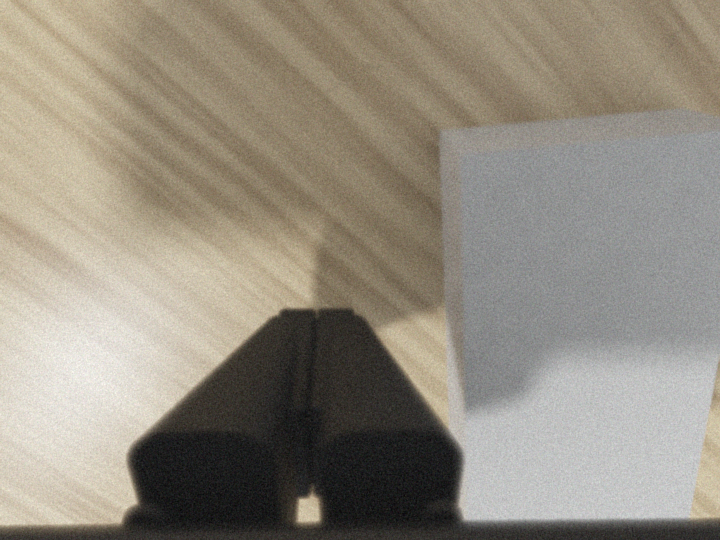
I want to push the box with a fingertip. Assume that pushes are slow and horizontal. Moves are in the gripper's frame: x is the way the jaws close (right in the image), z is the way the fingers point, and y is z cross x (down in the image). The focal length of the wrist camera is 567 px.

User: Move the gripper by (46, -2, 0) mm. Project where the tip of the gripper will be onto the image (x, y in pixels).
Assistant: (547, 341)

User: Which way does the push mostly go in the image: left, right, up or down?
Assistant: right

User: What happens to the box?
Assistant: It slides along with almost no turn.
